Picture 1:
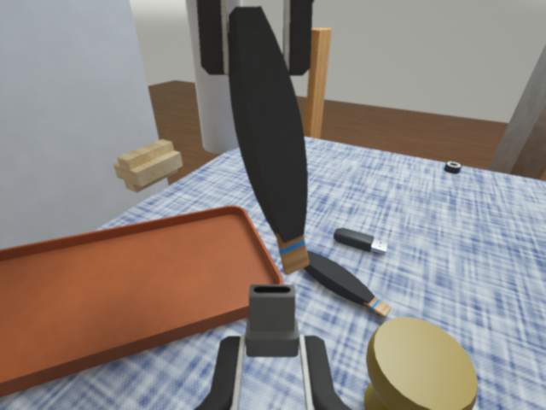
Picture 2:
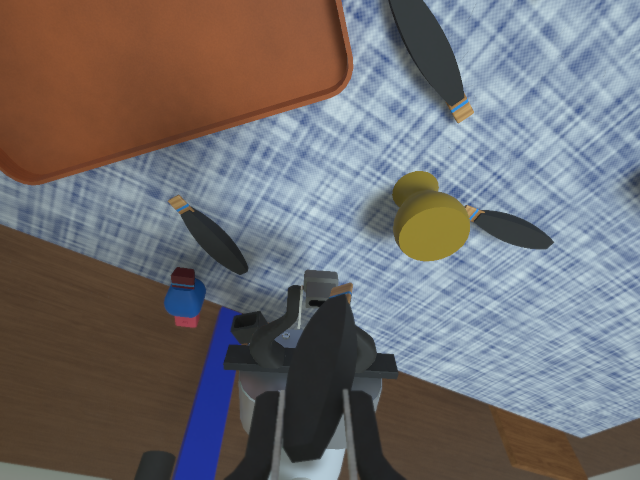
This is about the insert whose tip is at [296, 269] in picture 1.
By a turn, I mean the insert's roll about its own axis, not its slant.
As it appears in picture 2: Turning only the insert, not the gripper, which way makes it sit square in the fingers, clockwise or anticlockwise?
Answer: clockwise

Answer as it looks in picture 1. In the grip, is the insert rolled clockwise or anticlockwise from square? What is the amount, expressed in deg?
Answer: anticlockwise, 25°
